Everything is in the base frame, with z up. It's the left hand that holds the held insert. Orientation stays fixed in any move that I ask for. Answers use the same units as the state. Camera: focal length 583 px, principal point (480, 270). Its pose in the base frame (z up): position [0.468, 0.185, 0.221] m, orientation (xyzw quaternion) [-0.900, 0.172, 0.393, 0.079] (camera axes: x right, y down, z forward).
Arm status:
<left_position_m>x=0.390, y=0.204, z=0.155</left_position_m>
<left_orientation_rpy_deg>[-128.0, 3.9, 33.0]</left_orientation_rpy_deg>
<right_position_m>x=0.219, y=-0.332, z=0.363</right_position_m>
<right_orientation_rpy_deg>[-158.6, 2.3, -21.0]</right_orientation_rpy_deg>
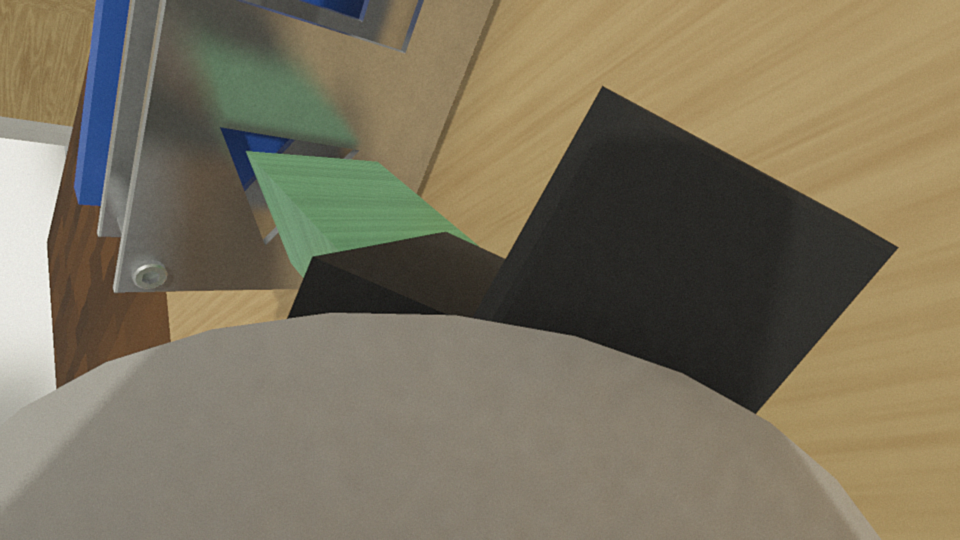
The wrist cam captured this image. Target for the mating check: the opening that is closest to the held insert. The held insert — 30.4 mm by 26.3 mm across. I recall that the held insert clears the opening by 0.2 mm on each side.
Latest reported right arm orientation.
[-158.6, 2.3, -21.0]

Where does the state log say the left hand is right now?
x=0.390, y=0.204, z=0.155

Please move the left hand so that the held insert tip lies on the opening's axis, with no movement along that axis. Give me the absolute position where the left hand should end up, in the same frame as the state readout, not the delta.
x=0.390, y=0.204, z=0.158
